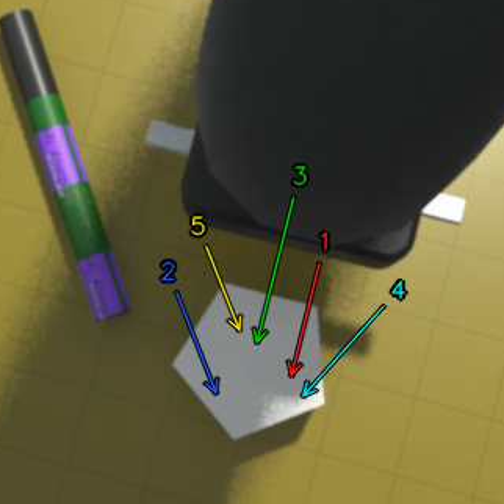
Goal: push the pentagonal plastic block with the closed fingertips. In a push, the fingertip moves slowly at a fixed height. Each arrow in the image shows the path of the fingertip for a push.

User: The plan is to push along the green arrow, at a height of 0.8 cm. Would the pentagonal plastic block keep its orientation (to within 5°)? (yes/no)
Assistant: yes

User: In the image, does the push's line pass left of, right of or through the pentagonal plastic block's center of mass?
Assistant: Through it

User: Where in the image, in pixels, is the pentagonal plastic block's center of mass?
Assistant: (252, 360)

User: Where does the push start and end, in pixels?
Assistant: From (293, 197) to (257, 342)
